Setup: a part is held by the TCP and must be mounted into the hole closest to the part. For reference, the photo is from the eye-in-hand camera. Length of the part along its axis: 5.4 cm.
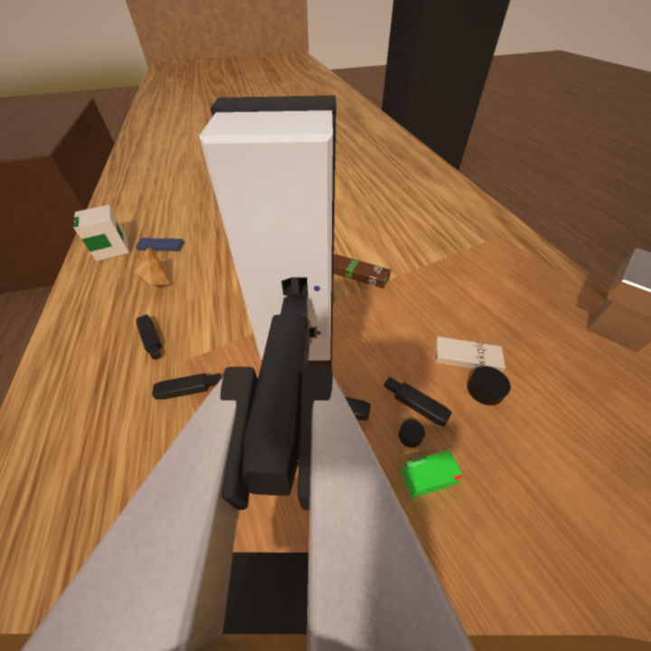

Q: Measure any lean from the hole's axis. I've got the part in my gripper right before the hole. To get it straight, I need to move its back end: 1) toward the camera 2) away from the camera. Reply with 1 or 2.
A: 2
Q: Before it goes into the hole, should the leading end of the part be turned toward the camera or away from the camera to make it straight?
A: toward
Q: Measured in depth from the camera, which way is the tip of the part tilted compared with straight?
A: Away from the camera
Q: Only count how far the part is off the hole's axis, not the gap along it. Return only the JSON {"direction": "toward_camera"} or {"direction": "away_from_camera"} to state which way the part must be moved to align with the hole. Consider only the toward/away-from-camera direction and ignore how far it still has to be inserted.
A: {"direction": "toward_camera"}
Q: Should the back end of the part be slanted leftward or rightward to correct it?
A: It should be slanted rightward.
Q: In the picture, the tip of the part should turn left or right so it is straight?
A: left
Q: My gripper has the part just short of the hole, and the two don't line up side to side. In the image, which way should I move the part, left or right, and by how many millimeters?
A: Left, 0.8 mm
